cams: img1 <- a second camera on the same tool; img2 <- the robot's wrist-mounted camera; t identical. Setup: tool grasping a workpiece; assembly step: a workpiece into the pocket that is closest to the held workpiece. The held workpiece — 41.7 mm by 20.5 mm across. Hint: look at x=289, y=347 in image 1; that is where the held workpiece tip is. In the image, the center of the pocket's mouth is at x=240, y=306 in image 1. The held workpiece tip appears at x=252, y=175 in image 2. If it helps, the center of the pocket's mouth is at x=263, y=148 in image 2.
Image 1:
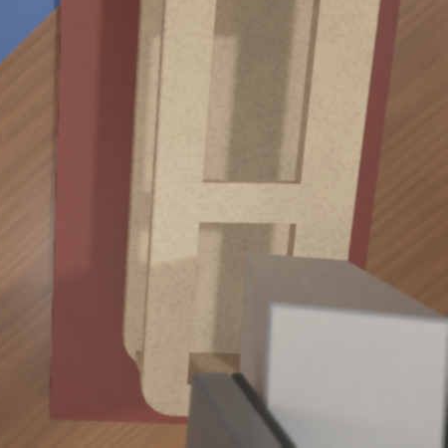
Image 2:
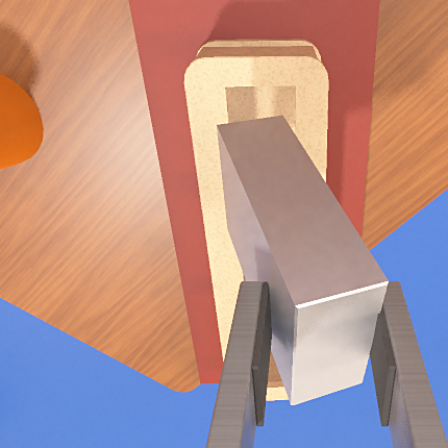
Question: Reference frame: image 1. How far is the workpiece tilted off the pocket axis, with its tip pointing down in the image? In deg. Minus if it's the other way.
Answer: 11.6
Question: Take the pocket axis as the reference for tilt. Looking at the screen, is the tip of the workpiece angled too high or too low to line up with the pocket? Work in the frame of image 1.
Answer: Too low
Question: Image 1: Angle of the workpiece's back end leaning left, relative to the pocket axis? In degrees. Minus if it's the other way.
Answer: 16.8
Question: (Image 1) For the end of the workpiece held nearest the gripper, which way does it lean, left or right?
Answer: left
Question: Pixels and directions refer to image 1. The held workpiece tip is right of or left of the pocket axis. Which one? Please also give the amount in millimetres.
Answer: Right, 3 mm
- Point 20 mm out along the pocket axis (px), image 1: x=269, y=340
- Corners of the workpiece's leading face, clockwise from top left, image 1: x=247, y=254, x=342, y=261, x=333, y=444, x=239, y=429
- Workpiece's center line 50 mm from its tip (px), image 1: x=323, y=420
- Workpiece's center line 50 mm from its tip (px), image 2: x=304, y=286
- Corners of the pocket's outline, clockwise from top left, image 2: x=225, y=86, x=295, y=85, x=296, y=201, x=235, y=203
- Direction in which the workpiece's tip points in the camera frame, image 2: [-0.35, -0.68, 0.65]
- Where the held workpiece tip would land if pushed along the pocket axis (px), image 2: x=254, y=148
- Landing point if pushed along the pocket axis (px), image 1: x=252, y=306
